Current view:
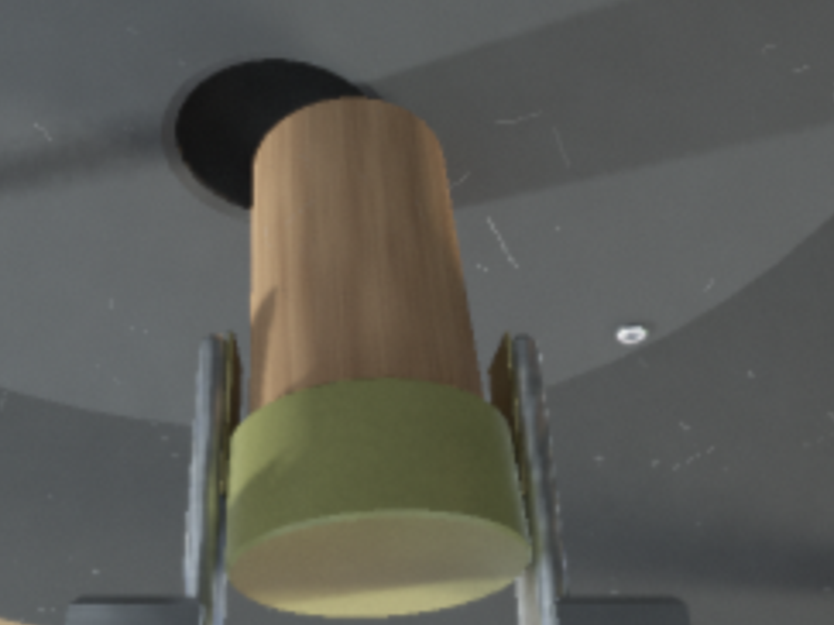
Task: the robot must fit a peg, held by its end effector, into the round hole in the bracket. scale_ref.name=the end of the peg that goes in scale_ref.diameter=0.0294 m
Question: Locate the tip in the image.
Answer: [348, 174]
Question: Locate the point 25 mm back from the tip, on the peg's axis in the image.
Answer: [358, 303]
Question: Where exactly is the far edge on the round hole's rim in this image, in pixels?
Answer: [281, 220]
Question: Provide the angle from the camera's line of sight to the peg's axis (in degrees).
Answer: 44°
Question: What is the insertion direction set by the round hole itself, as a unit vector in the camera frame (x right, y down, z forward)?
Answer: [0.03, -0.84, 0.55]
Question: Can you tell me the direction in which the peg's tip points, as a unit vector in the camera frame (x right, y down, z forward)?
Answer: [-0.04, -0.82, 0.57]
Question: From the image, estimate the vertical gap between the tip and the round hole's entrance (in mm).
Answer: 1.2 mm
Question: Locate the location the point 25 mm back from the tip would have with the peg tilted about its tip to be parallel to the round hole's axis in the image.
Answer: [347, 306]
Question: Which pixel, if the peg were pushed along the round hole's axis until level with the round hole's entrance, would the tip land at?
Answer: [348, 168]
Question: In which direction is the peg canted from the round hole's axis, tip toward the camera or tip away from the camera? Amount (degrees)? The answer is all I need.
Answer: Away, 2°
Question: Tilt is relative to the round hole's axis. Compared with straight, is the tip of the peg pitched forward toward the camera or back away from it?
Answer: The tip is pitched back away from the camera.
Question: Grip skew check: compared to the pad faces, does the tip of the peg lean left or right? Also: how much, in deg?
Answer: Left, 2°
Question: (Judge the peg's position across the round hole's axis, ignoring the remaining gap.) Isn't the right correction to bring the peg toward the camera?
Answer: Yes
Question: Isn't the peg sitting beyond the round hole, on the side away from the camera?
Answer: Yes
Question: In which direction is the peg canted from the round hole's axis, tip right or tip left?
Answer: Left
